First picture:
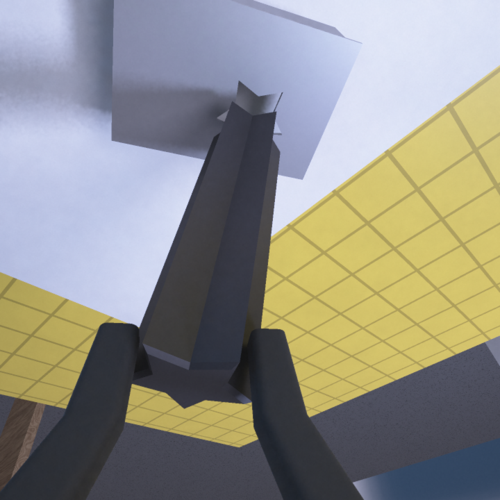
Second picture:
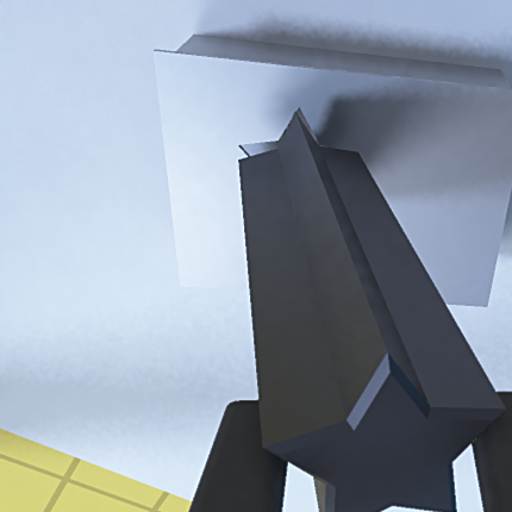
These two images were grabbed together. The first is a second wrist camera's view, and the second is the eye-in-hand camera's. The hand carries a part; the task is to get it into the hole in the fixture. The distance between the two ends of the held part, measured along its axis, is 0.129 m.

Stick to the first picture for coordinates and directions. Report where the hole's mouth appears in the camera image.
[252, 116]
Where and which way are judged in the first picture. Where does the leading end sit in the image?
[249, 133]
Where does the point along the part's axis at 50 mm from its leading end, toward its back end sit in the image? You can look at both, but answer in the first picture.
[234, 192]
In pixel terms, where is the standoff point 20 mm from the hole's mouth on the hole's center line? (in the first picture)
[256, 134]
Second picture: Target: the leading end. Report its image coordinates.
[300, 173]
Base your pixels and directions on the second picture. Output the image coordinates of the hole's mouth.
[298, 169]
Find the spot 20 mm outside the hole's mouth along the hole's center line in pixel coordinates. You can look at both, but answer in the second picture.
[292, 195]
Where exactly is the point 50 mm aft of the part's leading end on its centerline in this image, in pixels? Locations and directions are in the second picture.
[322, 240]
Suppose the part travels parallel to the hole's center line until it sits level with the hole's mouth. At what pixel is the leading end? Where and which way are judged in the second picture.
[304, 158]
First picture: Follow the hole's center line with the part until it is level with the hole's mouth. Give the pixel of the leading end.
[247, 122]
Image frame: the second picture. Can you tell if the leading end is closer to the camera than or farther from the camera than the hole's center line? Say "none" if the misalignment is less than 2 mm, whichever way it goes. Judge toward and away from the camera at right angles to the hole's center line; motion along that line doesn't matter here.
closer
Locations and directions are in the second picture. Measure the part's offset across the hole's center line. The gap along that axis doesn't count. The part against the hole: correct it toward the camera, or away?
away
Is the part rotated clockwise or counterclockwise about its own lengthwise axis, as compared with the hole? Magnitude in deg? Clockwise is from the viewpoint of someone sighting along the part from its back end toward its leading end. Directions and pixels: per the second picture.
counterclockwise, 6 degrees
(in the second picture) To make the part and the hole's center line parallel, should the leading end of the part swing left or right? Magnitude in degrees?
right, 10 degrees
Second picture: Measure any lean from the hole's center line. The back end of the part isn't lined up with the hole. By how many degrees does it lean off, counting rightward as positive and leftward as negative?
+10°
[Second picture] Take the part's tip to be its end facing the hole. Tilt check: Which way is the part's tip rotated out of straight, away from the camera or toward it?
The tip is rotated 6° away from the camera.
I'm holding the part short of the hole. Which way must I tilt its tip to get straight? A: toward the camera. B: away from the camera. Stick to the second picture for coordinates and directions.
A
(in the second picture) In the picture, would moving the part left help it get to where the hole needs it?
Yes
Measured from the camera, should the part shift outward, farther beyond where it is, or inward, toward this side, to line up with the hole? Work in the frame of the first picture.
Inward
